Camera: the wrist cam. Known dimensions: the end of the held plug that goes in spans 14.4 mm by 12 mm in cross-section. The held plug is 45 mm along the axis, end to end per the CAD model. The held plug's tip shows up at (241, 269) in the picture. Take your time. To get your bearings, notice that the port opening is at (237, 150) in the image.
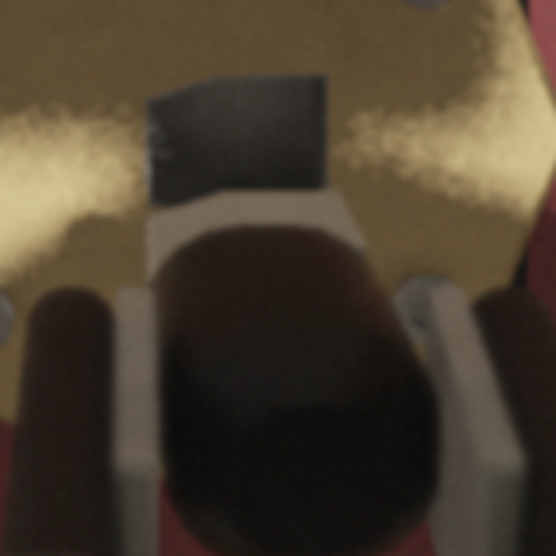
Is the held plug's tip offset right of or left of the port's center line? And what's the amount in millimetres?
Left, 1 mm

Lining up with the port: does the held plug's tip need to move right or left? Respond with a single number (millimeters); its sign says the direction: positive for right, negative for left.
1

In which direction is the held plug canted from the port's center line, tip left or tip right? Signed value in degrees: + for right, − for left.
-3.8

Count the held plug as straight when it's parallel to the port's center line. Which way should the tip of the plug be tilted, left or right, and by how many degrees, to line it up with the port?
Right, 3.8 degrees

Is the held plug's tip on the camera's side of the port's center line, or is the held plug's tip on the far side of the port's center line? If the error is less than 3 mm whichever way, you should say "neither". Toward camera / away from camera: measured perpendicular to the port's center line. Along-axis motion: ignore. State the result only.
neither

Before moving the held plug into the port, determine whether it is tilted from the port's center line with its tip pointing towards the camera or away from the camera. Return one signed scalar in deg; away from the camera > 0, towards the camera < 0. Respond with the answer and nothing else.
1.4

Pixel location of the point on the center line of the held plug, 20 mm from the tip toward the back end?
(270, 351)

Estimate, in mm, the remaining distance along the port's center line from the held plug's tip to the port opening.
32 mm

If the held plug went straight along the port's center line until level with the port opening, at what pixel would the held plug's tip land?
(228, 153)
